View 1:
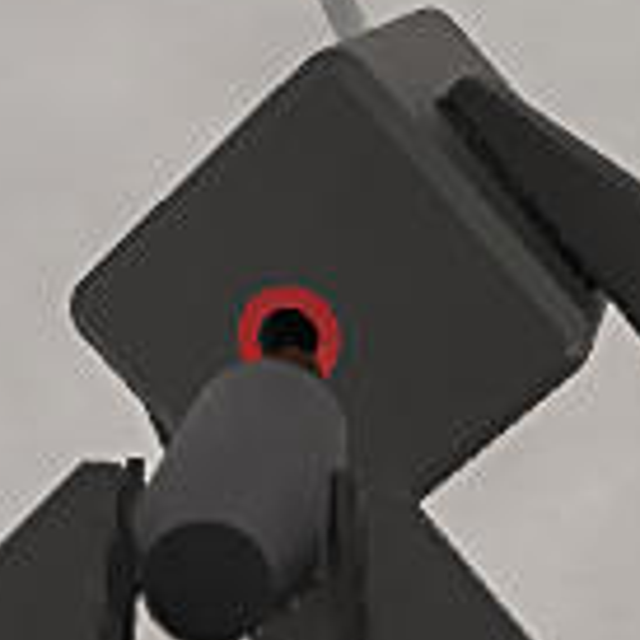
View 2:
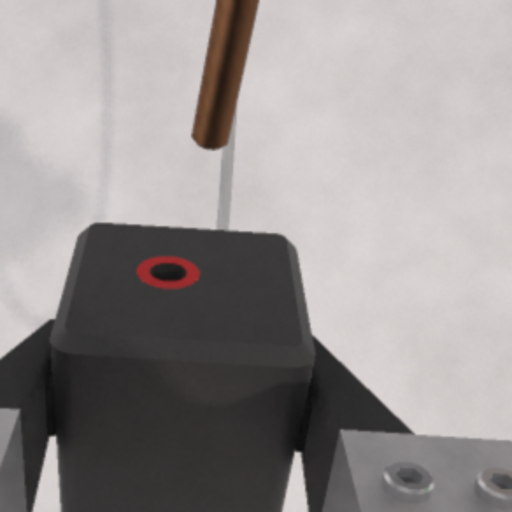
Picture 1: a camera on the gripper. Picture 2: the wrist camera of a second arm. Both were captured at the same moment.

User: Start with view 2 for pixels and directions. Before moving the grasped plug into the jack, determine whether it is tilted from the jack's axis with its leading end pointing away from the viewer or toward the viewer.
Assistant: Away
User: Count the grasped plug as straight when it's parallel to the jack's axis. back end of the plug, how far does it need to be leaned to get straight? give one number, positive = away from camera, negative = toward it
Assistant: +4°
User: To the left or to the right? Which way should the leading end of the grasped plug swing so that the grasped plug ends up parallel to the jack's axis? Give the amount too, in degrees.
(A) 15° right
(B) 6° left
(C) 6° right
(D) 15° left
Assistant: C
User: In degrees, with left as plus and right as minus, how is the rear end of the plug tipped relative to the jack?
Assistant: -6°
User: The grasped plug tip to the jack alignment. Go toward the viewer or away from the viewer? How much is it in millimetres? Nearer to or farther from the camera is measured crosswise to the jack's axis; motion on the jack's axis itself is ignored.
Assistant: Away, 1.8 mm
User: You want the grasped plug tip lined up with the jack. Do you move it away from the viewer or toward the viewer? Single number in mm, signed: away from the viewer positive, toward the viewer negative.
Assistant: 1.8
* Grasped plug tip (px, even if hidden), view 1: (292, 377)
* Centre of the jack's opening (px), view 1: (288, 338)
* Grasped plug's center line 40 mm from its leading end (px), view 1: (222, 547)
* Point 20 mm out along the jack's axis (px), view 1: (223, 403)
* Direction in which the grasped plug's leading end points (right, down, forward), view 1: [0.11, -0.33, 0.94]
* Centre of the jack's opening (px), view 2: (168, 272)
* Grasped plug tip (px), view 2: (208, 144)
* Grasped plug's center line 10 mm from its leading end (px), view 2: (228, 45)
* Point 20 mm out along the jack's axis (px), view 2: (177, 103)
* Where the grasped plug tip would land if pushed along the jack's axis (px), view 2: (197, 281)
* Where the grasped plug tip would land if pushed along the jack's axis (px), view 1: (340, 325)
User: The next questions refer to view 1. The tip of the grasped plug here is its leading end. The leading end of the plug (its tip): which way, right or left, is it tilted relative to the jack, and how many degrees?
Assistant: Left, 7°
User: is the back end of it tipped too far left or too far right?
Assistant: right
